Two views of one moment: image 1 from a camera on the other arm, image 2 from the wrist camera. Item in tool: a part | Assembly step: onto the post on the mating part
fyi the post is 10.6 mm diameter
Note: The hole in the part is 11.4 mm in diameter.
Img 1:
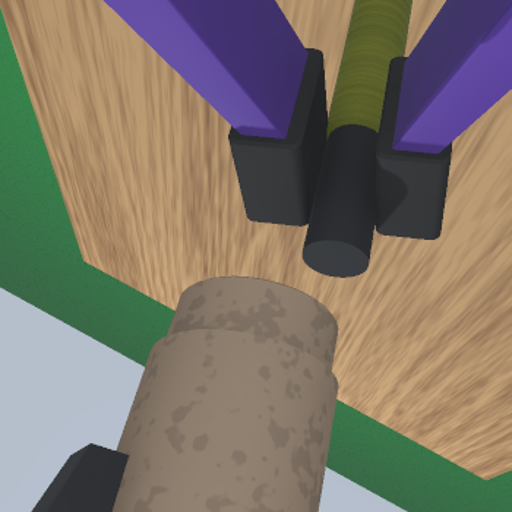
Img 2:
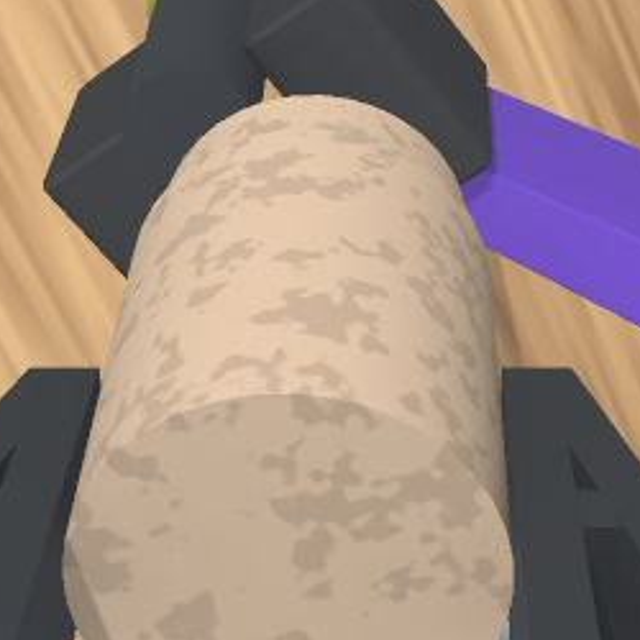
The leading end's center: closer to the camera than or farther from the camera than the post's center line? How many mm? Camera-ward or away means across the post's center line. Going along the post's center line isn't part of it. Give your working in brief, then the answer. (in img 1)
Img 1: leading end at (259, 317), post at (335, 259)
Img 2: leading end at (315, 232), post at (189, 132)
Let g be the gap along the axis, d the offset away from img 1's camera, and s the offset to the right in img 1
s ≈ -8.9 mm
In img 1 it looks 9.5 mm out along the axis: 0.85 g + 0.52 d + 0.02 s = 9.5
In img 2 it looks 5.0 mm out along the axis: 0.45 g - 0.68 d + 0.58 s = 5.0
Solving: g = 14.6 mm, d = -5.3 mm
So: 5.3 mm closer
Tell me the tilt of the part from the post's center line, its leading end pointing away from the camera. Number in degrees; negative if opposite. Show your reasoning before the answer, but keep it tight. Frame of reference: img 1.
Leading end at (259, 317)
20 mm back along its center line: (221, 469)
If it were straight, that would be at (221, 469)
The difference has a component of 0.0 px farther from the camera
At about 2.47 px/mm, that's 0.0 / 2.47 = 0.0 mm
Its back end leans asin(0.0 / 20) = 0° that way
So: 0
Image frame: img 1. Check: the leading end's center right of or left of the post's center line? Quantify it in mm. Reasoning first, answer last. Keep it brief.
Leading end at (259, 317), post at (335, 259)
Gap along the axis ≈ 14.7 mm
Pushed straight on, it lands at (281, 229)
Its miss has a component of 58.9 px left
Scale that way ≈ 6.58 px/mm
Offset = 58.9 / 6.58 = 9.0 mm
So: 9.0 mm left
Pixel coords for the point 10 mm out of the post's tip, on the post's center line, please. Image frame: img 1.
(324, 317)
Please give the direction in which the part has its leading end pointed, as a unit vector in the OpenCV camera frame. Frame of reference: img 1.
[0.11, -0.76, 0.64]
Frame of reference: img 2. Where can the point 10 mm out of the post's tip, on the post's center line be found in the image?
(176, 192)
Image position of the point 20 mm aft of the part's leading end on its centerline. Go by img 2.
(303, 387)
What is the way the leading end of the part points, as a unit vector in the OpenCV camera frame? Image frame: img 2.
[0.00, -0.50, 0.87]
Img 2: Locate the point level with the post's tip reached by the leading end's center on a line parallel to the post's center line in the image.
(322, 141)
